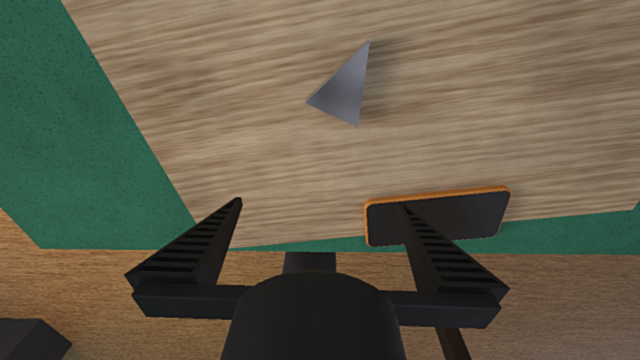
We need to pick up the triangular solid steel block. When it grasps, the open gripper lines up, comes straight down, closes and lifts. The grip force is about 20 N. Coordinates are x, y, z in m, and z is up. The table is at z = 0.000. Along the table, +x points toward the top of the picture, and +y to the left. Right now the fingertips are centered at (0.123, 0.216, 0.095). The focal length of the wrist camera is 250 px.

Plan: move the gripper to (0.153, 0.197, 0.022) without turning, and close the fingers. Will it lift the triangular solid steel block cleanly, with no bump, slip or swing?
No
